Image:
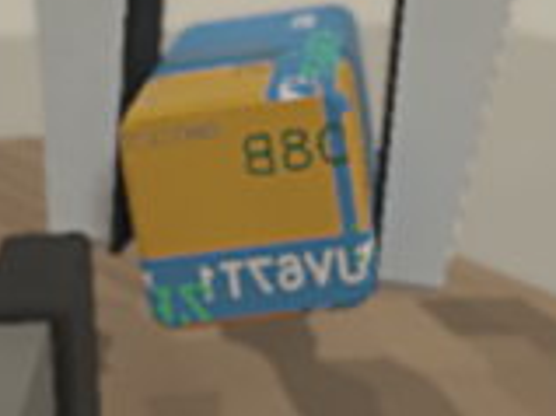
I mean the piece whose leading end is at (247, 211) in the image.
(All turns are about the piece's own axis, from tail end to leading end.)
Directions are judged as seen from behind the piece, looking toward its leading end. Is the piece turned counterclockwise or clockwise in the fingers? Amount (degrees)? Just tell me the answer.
Clockwise, 14°

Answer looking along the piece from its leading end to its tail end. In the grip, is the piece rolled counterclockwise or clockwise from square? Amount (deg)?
Counterclockwise, 14°

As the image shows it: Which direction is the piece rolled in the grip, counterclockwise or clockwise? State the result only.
Counterclockwise
